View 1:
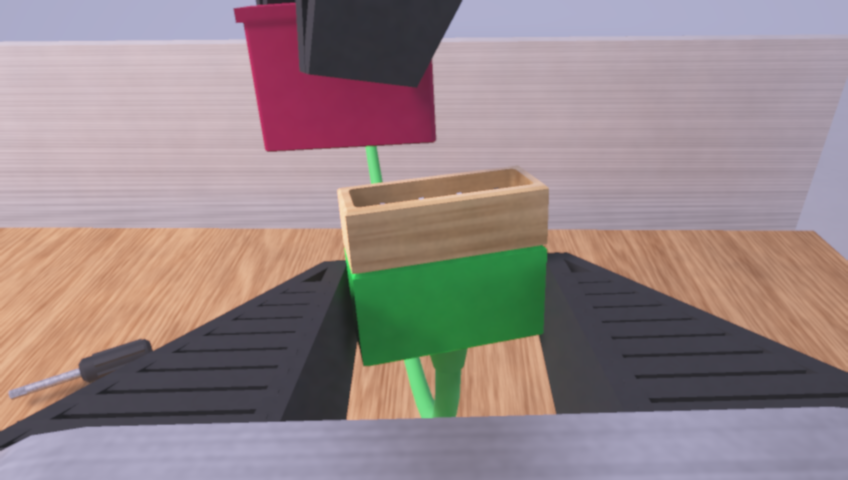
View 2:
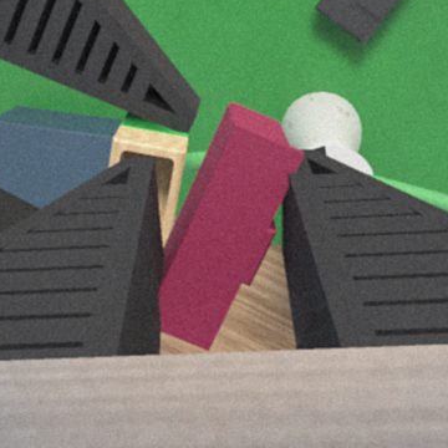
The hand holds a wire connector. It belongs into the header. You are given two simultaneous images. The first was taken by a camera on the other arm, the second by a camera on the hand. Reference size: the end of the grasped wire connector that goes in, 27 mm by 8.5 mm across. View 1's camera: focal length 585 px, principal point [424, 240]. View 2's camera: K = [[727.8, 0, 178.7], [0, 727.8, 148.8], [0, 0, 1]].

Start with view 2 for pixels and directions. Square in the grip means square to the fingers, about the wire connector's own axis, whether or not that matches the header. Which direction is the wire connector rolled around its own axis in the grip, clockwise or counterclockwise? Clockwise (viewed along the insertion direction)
Clockwise

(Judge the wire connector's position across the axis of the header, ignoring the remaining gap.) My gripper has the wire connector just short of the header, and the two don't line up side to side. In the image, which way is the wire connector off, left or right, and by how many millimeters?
Right, 12.3 mm

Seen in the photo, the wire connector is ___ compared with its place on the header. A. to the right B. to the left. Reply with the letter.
A

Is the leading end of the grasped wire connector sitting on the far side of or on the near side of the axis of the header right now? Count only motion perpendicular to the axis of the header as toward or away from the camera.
Near side

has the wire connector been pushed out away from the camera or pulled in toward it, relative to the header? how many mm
pulled in toward the camera, 10.7 mm

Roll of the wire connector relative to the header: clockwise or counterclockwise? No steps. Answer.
Clockwise

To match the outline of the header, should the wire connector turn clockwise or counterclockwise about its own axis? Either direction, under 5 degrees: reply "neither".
Counterclockwise
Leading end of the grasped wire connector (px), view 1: [353, 141]
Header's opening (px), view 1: [440, 186]
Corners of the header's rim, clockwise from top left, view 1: [347, 189], [514, 168], [535, 184], [354, 208]
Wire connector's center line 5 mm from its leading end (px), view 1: [349, 110]
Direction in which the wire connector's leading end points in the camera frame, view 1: [0.06, 0.91, 0.41]
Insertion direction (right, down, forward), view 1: [0.06, 0.91, 0.41]
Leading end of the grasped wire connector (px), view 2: [219, 191]
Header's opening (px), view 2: [134, 233]
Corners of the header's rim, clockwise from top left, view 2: [121, 149], [175, 159], [147, 313], [96, 304]
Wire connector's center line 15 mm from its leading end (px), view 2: [220, 225]
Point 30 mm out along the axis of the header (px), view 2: [110, 321]
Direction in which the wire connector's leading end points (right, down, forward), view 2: [0.04, -0.24, 0.97]
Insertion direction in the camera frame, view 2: [0.04, -0.24, 0.97]
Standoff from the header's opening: 5.5 mm
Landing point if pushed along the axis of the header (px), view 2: [218, 181]
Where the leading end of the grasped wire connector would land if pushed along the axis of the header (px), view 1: [356, 173]
